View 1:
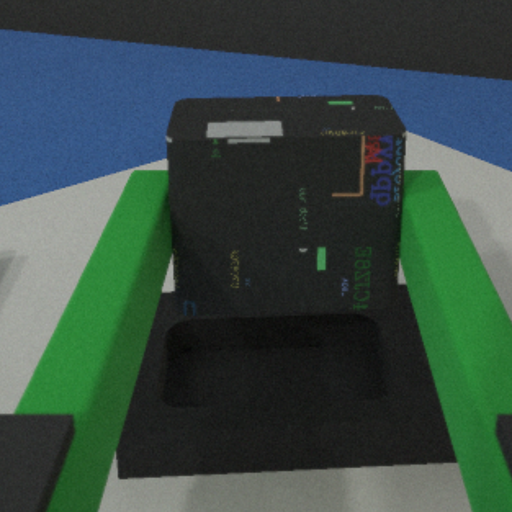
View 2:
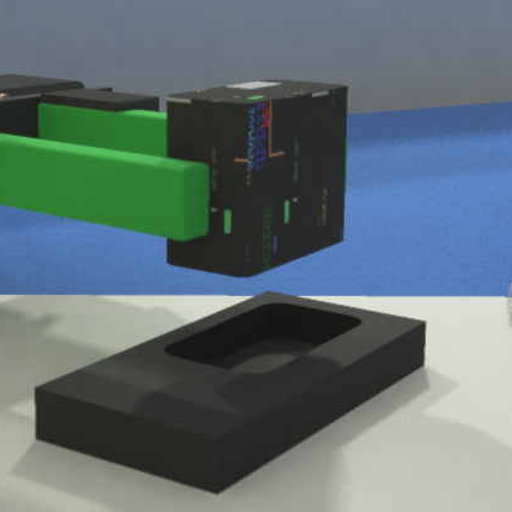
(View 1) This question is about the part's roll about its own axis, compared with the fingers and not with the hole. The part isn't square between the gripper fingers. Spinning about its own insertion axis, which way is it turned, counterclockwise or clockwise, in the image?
counterclockwise

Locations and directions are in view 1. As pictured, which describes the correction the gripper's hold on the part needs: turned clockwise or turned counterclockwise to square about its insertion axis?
It needs to be turned clockwise.

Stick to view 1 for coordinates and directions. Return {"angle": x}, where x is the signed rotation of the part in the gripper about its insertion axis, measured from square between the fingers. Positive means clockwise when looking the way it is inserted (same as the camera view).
{"angle": -3}

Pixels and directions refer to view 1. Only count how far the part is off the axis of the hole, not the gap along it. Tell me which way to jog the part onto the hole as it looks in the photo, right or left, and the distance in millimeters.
Left, 3 millimeters

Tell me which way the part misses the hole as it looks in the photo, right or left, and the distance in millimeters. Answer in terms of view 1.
Right, 3 millimeters

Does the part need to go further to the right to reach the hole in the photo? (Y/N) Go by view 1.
N

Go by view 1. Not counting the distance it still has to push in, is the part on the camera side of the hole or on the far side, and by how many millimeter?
On the camera side, 1 mm.

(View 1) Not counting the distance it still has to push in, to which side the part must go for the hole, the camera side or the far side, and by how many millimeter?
To the far side, 1 mm.

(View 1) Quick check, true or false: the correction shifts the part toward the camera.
False
